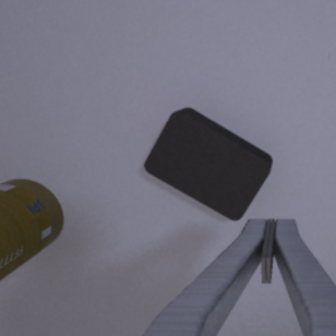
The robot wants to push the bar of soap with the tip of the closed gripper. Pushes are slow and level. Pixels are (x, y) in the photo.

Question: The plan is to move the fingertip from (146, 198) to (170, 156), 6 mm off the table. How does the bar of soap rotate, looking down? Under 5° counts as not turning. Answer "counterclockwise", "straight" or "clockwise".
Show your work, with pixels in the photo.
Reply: In the photo, it goes mostly up.
The center of mass is at (211, 163).
The push's line passes left of the center of mass.
Pushing up, left of the center of mass, turns it clockwise.
Answer: clockwise
